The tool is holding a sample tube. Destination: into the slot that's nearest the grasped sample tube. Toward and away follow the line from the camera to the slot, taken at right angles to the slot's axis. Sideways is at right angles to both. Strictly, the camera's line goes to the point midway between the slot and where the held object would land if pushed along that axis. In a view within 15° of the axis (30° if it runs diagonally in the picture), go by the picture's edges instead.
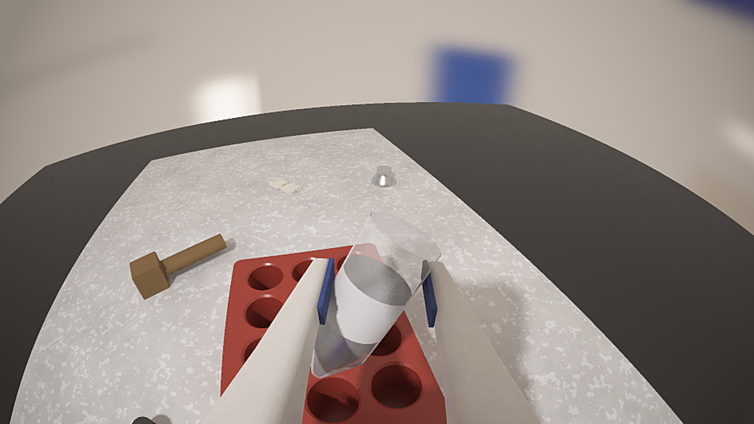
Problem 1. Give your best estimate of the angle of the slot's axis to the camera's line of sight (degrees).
24
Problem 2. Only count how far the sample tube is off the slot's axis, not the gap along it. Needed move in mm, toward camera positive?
2 mm
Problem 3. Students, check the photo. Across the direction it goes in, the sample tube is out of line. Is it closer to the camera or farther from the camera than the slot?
Farther
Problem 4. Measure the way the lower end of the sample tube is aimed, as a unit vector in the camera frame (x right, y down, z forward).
[-0.47, 0.84, 0.28]
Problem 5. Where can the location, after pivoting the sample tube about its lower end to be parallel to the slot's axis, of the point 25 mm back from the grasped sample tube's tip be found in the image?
[308, 336]
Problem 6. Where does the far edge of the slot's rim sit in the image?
[326, 376]
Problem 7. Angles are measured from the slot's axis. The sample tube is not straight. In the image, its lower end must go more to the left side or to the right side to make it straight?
right
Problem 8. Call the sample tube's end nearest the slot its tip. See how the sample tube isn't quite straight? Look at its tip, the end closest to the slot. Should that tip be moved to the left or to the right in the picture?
Right
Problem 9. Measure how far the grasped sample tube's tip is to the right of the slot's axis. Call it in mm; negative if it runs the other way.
-3
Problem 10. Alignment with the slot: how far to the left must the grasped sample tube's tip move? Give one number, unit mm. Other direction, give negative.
-3
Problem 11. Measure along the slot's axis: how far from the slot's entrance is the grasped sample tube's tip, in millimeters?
25 mm
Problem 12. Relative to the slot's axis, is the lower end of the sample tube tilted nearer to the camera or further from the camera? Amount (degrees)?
2 deg nearer
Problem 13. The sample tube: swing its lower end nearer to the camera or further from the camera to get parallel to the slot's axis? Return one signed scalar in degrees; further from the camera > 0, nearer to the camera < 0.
+2
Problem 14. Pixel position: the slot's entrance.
[332, 398]
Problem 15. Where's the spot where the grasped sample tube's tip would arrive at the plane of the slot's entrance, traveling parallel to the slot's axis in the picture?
[325, 396]
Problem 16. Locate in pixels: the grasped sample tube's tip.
[318, 372]
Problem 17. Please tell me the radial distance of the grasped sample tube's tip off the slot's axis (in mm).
3
